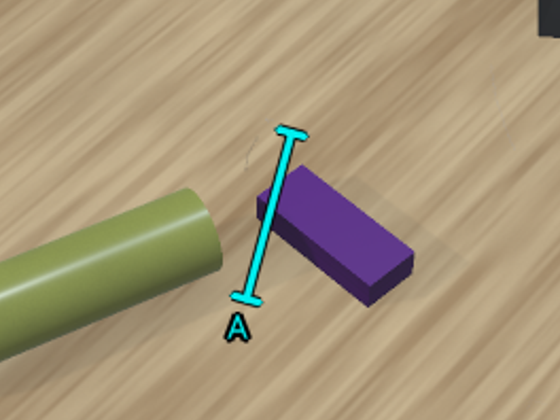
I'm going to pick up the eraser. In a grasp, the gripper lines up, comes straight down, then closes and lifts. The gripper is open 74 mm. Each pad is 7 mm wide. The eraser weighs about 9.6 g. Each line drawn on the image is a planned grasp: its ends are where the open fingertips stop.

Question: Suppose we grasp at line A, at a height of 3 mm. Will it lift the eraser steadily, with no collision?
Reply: No.
